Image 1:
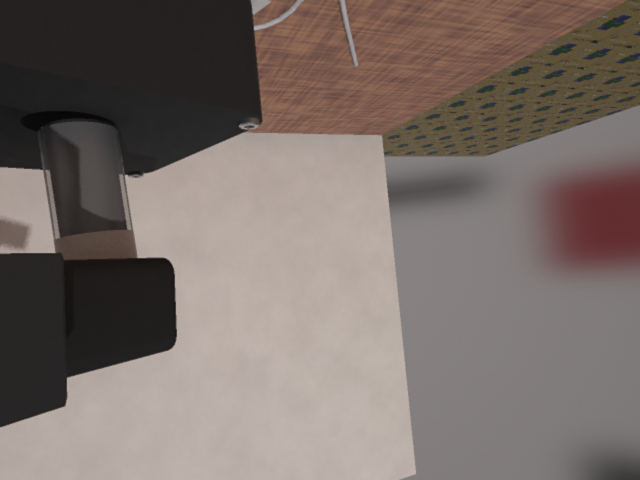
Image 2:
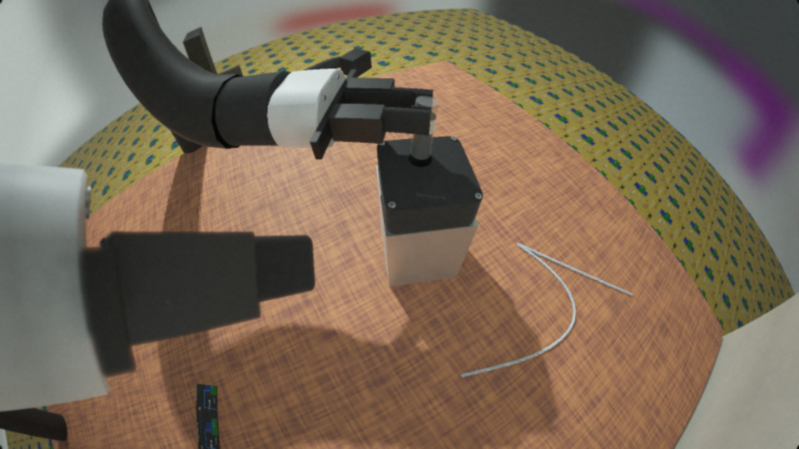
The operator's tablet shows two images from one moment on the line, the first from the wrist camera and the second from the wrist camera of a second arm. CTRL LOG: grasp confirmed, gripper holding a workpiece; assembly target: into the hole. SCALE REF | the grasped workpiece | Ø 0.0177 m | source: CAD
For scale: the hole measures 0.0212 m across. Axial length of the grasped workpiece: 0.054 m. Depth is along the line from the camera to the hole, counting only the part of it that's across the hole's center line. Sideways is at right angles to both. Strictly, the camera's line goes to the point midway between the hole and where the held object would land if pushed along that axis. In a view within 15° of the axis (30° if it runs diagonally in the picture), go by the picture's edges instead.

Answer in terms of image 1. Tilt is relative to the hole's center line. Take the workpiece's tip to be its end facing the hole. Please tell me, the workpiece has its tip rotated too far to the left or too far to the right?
Too far to the left.
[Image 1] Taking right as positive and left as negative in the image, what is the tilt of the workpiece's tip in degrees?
-4°
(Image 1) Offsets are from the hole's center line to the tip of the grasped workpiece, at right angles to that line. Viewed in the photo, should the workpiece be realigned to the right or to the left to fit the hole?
Left
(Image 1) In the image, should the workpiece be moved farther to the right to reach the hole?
No
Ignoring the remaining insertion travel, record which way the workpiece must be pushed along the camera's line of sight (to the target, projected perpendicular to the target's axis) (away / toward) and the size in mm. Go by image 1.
Away, 3.6 mm
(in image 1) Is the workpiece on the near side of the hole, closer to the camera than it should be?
Yes
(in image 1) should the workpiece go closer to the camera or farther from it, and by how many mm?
farther from the camera, 3.6 mm
